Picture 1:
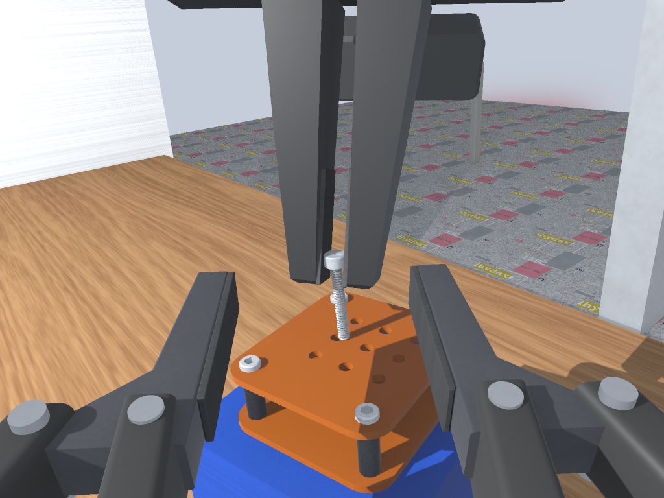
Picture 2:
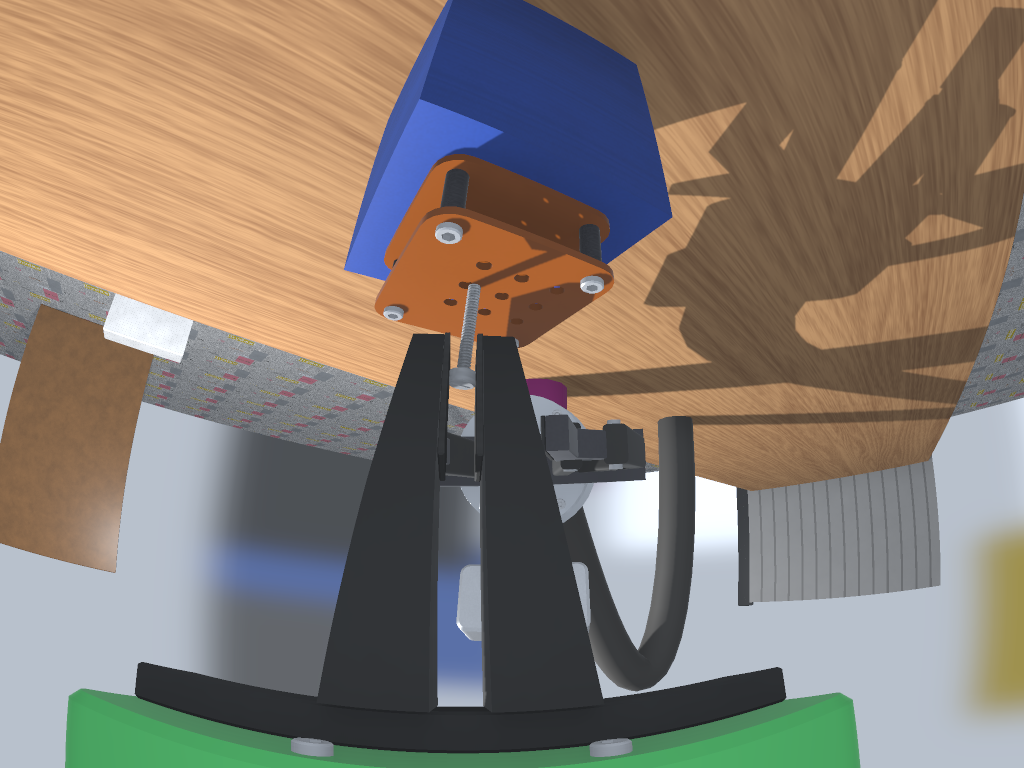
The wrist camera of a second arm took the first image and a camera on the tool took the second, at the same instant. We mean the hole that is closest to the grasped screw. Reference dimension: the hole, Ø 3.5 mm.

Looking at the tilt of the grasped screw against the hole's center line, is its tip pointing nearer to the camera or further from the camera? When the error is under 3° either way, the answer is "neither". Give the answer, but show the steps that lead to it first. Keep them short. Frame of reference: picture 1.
If it were straight, the grasped screw would be seen about 57° from end-on
It's seen about 58° from end-on
Its tail end leans 58 - 57 = 1° further from the camera, so its tip points nearer to the camera
Final answer: neither
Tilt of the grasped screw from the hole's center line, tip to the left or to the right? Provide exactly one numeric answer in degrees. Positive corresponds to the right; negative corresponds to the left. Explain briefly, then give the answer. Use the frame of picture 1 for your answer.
Tip at (344, 337)
20 mm back along its center line: (336, 269)
If it were straight, that would be at (339, 269)
The difference has a component of 3.1 px to the left
At about 4.02 px/mm, that's 3.1 / 4.02 = 0.8 mm
Its tail end leans asin(0.8 / 20) = 2° that way, so its tip points to the right
Final answer: 2
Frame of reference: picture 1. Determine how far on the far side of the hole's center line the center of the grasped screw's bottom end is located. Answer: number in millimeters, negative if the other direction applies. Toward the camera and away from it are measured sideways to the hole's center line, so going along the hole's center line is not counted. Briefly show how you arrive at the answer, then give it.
Picture 1: tip at (344, 337), hole at (336, 337)
Picture 2: tip at (474, 286), hole at (466, 285)
Let g be the gap along the axis, d the offset away from picture 1's camera, and s the offset to the right in picture 1
s ≈ 1.9 mm
In picture 1 it looks -0.1 mm out along the axis: 0.84 g + 0.54 d = -0.1
In picture 2 it looks 0.2 mm out along the axis: 0.85 g - 0.5 d - 0.15 s = 0.2
Solving: g = 0.2 mm, d = -0.6 mm
Final answer: -0.6
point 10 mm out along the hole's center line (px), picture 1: (334, 304)
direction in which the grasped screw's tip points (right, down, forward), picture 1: [0.10, 0.92, 0.39]
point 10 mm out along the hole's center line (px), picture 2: (462, 323)
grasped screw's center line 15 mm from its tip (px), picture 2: (466, 345)
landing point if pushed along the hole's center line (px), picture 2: (474, 285)
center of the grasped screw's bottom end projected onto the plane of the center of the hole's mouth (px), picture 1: (344, 338)
